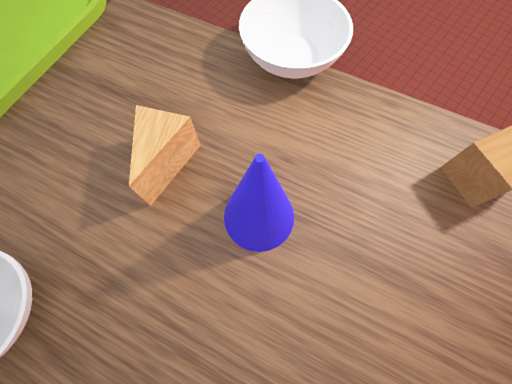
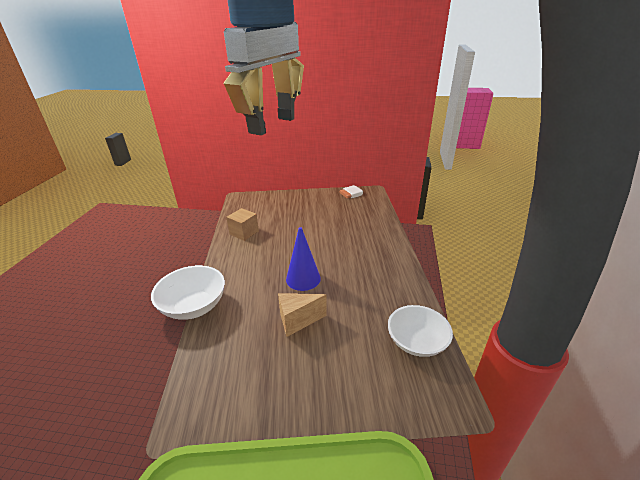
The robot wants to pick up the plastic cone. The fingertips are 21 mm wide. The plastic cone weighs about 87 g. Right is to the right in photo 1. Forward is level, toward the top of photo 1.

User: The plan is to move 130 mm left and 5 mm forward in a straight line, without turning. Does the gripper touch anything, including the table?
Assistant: No
